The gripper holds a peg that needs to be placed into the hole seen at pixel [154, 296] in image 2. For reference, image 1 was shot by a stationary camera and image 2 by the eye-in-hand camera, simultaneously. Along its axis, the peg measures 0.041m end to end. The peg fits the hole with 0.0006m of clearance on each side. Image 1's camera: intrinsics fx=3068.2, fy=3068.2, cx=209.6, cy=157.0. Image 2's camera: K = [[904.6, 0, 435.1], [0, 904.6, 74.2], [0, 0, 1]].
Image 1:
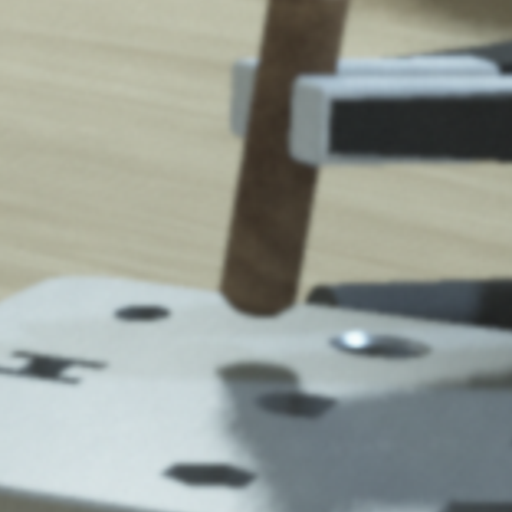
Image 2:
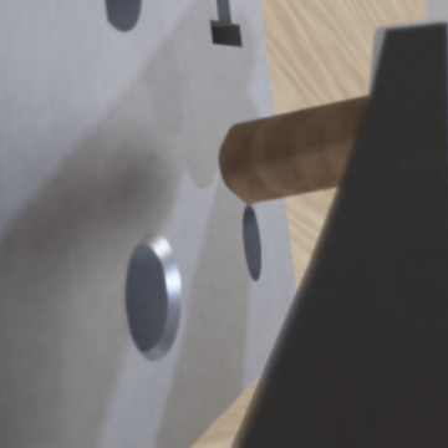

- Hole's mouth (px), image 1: (380, 346)
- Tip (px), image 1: (255, 309)
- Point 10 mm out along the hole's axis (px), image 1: (386, 264)
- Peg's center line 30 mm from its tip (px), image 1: (297, 65)
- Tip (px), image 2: (232, 166)
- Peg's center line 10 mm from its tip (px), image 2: (312, 149)
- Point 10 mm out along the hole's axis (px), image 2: (249, 286)
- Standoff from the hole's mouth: 5.1 mm
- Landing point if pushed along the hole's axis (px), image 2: (189, 171)
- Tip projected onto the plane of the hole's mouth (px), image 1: (252, 351)

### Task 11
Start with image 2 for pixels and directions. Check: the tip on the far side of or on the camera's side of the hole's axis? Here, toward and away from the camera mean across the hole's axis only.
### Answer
Far side

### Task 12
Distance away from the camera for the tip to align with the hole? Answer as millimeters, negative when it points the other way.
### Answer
-11.1

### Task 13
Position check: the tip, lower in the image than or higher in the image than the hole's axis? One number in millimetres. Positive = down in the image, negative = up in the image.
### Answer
-12.8

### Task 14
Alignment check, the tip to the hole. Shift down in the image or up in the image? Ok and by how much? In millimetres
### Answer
Down, 12.8 mm

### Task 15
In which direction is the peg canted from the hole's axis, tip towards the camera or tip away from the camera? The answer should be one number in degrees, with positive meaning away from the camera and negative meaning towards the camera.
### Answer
8

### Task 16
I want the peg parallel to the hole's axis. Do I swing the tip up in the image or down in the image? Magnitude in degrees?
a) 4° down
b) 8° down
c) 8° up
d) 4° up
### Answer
d

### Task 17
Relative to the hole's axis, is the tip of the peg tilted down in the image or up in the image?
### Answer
Down

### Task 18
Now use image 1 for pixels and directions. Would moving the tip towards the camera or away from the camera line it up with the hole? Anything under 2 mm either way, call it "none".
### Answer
Away

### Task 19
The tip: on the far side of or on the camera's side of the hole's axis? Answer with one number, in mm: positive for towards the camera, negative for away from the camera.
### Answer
7.7
